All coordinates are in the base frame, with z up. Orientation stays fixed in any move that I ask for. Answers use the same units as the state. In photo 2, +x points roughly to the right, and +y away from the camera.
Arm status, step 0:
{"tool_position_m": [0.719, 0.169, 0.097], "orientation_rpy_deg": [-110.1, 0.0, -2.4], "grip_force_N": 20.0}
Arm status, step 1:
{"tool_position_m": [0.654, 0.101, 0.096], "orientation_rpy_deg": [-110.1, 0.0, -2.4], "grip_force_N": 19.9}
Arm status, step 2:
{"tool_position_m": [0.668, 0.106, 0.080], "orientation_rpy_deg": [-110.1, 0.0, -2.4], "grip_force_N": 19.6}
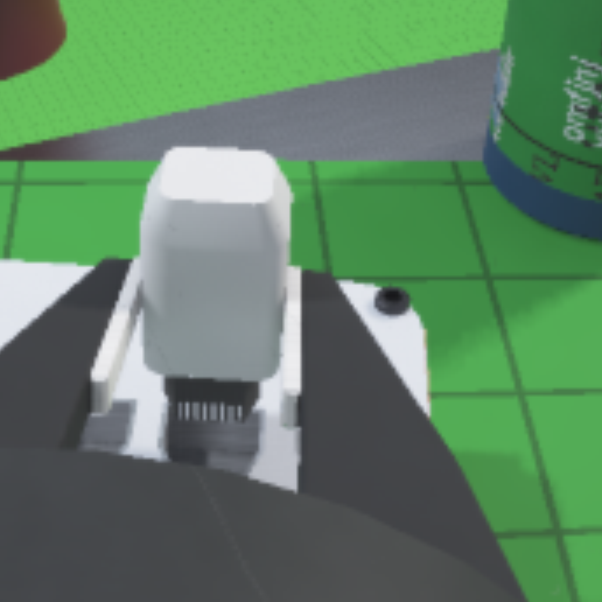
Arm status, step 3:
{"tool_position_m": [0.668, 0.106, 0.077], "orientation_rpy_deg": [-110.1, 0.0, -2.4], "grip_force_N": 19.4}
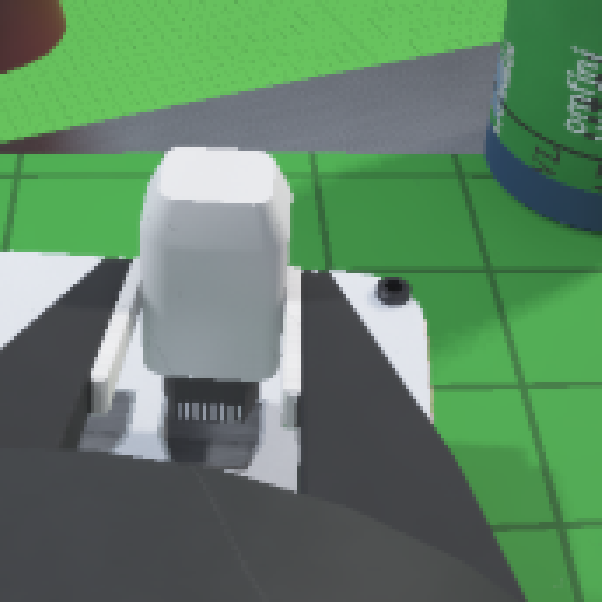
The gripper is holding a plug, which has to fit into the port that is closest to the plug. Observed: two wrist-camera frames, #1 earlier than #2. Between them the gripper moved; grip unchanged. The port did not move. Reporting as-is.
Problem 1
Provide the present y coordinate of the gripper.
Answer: 0.106
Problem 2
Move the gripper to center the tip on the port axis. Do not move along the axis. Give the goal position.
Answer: [0.668, 0.106, 0.077]
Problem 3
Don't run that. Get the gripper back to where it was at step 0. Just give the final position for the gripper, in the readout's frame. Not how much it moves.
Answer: [0.719, 0.169, 0.097]
